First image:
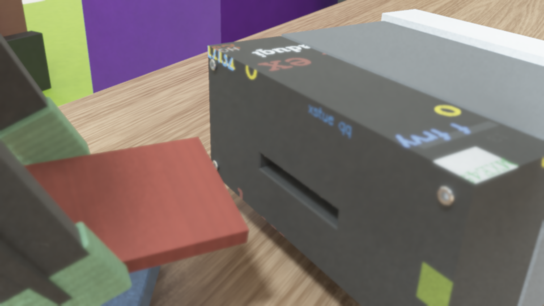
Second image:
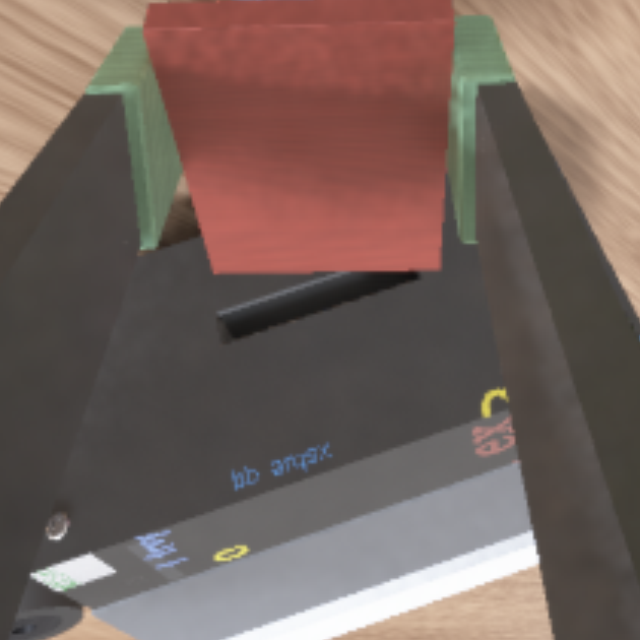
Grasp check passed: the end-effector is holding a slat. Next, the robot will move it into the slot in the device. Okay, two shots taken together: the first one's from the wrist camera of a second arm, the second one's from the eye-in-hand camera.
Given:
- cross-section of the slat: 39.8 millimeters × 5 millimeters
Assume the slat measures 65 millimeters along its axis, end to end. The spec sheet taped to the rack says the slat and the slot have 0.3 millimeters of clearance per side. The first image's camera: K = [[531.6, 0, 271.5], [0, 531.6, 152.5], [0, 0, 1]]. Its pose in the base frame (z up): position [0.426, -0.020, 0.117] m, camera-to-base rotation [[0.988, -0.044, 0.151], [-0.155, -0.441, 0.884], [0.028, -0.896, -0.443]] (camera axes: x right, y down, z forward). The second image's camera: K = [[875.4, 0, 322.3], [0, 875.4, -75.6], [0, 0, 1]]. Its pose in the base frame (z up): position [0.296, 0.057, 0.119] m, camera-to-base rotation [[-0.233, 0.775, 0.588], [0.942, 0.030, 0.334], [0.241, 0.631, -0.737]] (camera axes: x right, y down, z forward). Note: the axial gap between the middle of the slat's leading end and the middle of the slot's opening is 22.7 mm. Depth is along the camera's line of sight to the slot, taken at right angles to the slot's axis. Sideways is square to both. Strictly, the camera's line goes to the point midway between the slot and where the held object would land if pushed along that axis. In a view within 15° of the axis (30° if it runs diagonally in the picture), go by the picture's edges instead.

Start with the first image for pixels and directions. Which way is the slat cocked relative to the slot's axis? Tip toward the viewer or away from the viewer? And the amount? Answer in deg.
5 deg toward
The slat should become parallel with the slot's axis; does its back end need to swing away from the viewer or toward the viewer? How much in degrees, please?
5 deg toward
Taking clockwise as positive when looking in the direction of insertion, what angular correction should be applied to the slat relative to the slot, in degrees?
-15°
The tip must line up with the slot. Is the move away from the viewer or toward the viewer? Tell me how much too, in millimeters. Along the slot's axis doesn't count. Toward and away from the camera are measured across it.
0.9 mm toward
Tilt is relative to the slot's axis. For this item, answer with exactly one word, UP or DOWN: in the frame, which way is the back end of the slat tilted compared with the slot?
UP
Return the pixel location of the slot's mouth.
(294, 187)
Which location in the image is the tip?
(221, 185)
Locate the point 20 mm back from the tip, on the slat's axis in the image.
(151, 199)
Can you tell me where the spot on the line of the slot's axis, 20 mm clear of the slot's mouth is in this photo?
(237, 204)
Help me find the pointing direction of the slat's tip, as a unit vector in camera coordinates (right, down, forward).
[0.90, -0.17, 0.41]
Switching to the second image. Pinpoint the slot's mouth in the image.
(318, 295)
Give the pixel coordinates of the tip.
(326, 258)
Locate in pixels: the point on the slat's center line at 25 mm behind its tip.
(317, 181)
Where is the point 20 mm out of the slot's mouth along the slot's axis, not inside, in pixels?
(299, 248)
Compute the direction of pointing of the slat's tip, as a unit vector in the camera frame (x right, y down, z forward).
[0.06, 0.74, 0.67]
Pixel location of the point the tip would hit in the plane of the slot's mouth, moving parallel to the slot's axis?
(346, 312)
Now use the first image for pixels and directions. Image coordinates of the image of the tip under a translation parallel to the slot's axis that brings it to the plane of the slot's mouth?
(286, 166)
